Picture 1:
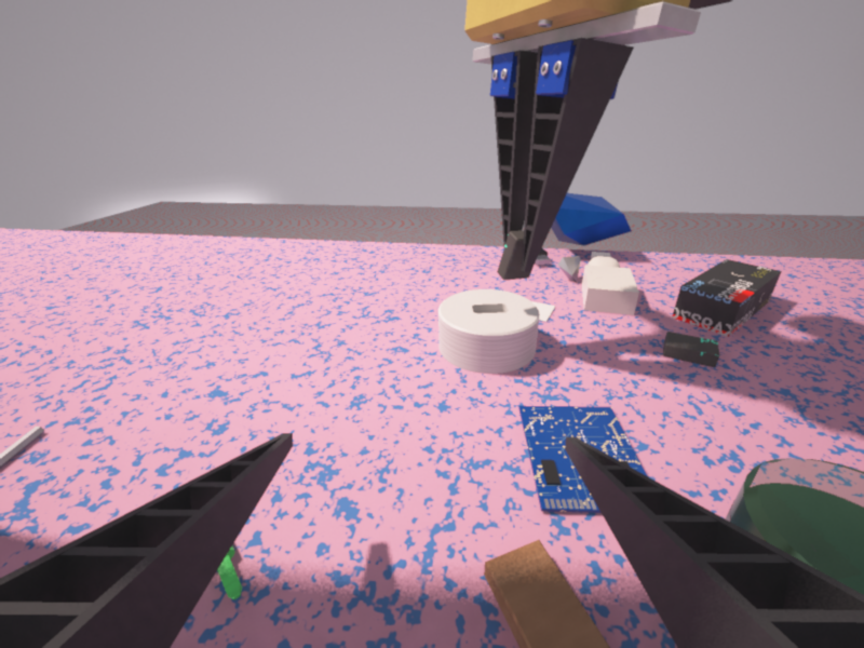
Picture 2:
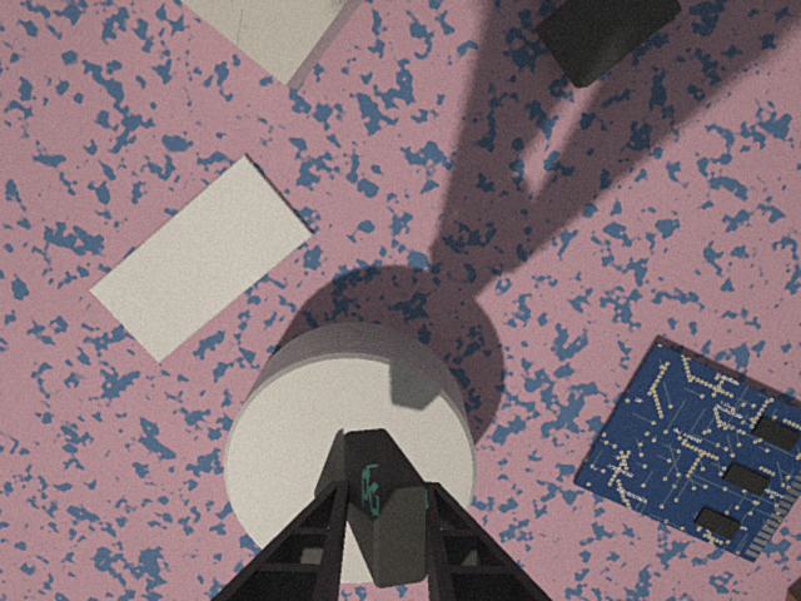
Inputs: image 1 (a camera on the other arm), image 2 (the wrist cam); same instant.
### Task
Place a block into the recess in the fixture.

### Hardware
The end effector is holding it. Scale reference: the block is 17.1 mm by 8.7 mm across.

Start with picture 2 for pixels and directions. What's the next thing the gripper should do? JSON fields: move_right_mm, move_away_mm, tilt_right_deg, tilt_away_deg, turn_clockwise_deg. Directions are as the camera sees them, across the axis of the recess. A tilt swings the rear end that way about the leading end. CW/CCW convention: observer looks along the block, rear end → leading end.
{"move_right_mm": -3.2, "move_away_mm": 11.1, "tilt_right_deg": -15, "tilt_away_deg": 7, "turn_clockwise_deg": 19}
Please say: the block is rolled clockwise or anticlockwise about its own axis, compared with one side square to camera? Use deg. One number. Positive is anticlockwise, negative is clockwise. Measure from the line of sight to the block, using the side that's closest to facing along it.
-27
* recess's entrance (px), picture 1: (489, 308)
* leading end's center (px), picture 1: (512, 275)
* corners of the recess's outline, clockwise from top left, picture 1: (471, 304), (505, 303), (509, 312), (473, 313)
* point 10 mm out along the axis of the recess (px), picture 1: (490, 292)
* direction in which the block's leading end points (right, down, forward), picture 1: [-0.16, 0.75, 0.65]
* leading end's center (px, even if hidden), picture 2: (365, 471)
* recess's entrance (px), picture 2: (349, 471)
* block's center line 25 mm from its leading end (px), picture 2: (401, 536)
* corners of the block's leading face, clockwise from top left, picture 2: (345, 433), (384, 429), (384, 508), (346, 513)
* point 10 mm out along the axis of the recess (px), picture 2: (346, 494)
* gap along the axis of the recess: 20 mm
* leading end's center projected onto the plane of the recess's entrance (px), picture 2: (369, 426)
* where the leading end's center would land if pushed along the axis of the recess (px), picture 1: (510, 308)
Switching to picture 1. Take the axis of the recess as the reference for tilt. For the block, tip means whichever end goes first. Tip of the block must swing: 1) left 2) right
2
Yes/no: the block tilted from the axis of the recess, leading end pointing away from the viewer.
yes
